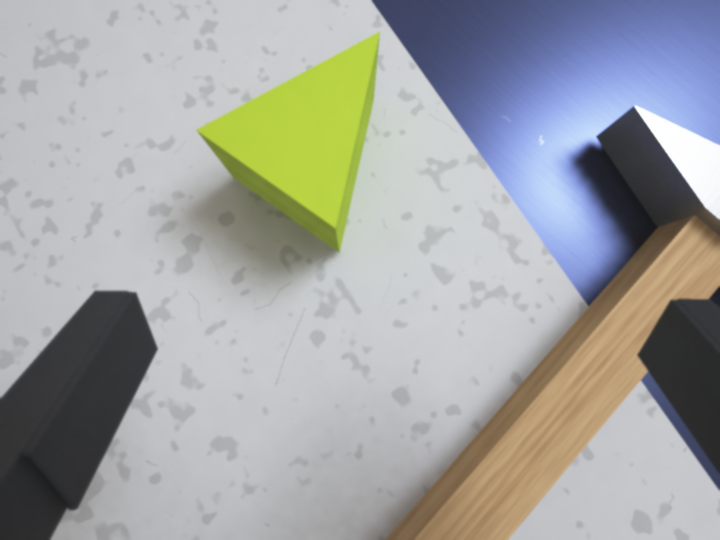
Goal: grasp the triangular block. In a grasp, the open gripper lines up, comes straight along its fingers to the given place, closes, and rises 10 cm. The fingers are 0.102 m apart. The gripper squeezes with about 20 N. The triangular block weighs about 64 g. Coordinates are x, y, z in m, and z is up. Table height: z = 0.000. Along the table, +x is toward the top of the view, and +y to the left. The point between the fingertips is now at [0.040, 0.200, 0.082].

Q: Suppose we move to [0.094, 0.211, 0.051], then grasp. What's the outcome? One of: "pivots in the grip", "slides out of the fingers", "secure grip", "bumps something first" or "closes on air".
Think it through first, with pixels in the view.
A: Open fingertips: [176, 134] and [524, 141]
Their height above the table: 0.051 m
Way in: clear.
Between the pads: nothing. They close 0.005 m short of it.
Answer: closes on air

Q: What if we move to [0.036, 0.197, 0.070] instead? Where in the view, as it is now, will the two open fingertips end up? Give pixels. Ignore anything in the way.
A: [189, 340] and [631, 345]

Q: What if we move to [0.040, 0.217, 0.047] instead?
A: [149, 324] and [509, 328]

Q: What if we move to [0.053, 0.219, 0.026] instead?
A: [175, 283] and [477, 288]

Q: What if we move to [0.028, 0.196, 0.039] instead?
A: [230, 362] and [569, 366]

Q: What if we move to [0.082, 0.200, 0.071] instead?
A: [183, 146] and [603, 155]

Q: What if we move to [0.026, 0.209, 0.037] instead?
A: [189, 371] and [525, 375]
